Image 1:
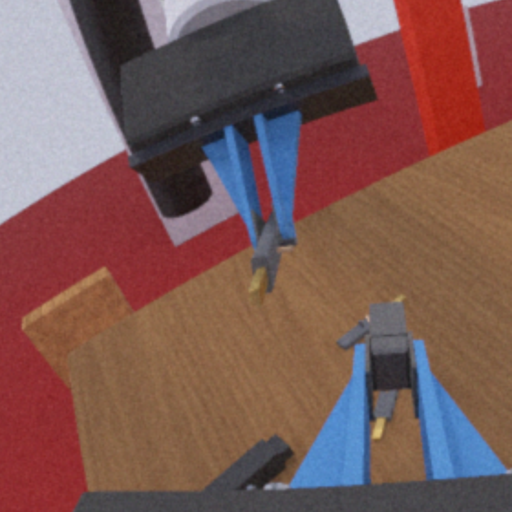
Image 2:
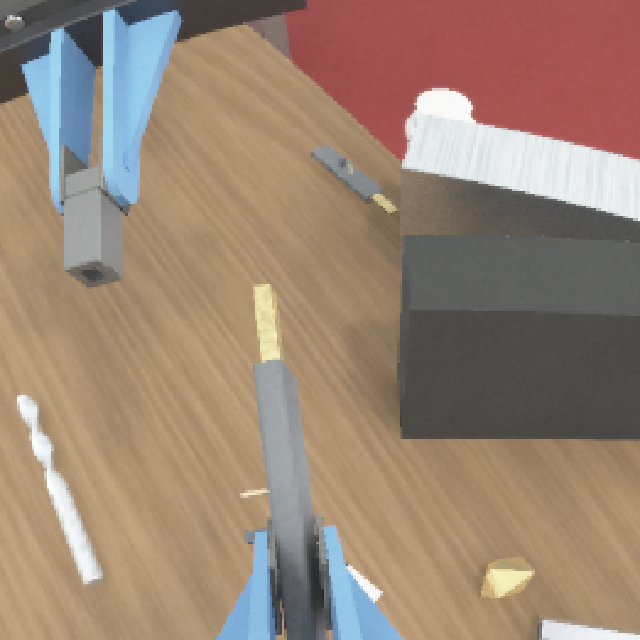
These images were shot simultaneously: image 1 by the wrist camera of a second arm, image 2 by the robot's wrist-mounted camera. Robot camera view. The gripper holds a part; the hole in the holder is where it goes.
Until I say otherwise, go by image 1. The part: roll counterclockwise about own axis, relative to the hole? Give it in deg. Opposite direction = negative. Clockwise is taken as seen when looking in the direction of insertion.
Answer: -1
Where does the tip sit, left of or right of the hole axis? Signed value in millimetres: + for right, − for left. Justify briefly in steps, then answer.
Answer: Tip at [254, 298], hole at [387, 321]
Gap along the axis ≈ 13.8 mm
Pushed straight in, it lands at [245, 320]
Its miss has a component of 140.6 px left
Scale that way ≈ 3.91 px/mm
Offset = 140.6 / 3.91 = 36.0 mm
Answer: -36.0
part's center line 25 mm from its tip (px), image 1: [265, 264]
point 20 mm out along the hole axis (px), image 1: [385, 289]
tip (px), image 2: [264, 290]
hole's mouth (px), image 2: [93, 275]
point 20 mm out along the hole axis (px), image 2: [94, 364]
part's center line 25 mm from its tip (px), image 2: [280, 420]
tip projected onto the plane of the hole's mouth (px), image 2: [258, 226]
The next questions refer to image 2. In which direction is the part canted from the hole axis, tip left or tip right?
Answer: left
